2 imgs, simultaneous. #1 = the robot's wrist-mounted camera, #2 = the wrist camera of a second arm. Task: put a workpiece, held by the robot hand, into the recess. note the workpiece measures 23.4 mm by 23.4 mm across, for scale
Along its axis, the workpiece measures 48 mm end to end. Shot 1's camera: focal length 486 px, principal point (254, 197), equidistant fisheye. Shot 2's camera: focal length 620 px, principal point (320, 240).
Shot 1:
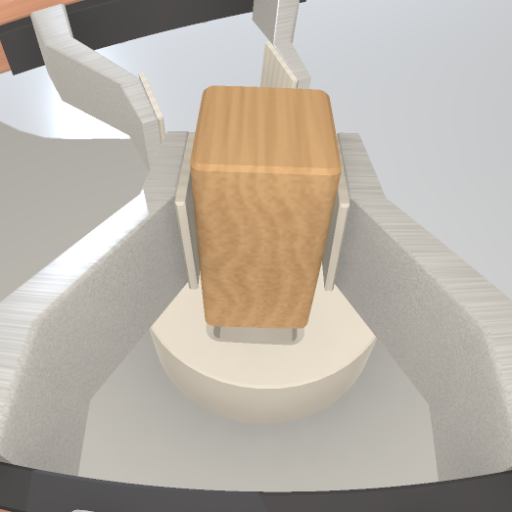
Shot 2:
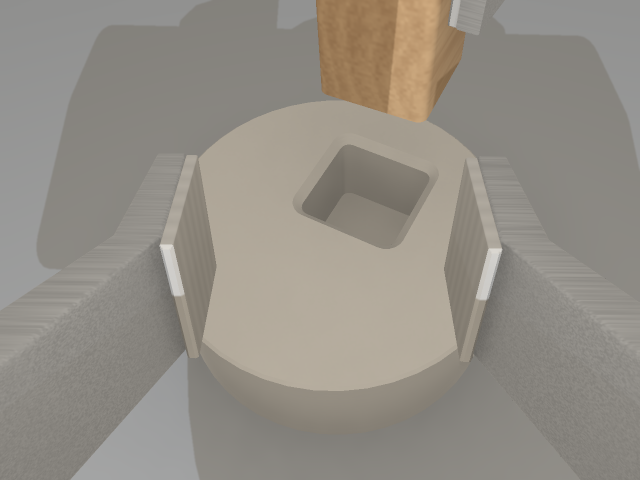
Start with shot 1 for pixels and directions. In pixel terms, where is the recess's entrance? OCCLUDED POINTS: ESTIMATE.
(256, 301)

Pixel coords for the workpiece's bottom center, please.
(257, 286)

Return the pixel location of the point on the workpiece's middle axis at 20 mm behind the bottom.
(260, 232)

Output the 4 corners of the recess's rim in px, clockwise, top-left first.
(220, 267), (297, 271), (297, 339), (212, 334)

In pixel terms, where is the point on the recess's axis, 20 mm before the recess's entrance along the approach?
(258, 260)

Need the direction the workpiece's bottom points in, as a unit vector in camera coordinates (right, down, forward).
[-0.03, 0.70, 0.71]

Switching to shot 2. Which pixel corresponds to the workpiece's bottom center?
(392, 75)

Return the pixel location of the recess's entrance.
(366, 187)

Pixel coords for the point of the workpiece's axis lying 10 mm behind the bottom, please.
(394, 36)

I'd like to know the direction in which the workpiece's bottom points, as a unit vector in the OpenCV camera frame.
[0.05, 0.57, 0.82]

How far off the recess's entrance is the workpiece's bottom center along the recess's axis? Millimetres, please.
24.8 mm

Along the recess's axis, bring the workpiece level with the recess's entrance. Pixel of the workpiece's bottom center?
(387, 153)

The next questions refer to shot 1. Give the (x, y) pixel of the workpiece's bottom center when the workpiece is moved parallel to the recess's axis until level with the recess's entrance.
(255, 336)

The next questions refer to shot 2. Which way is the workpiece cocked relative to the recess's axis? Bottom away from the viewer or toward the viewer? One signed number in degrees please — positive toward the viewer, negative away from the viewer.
1.3

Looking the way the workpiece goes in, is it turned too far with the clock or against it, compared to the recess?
Against it

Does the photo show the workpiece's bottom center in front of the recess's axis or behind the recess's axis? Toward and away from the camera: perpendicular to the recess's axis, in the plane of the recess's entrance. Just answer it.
behind

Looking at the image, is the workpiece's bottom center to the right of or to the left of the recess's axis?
right

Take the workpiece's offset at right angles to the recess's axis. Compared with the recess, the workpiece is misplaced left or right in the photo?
Right

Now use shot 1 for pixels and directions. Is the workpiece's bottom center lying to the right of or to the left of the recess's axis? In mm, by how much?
0.1 mm left
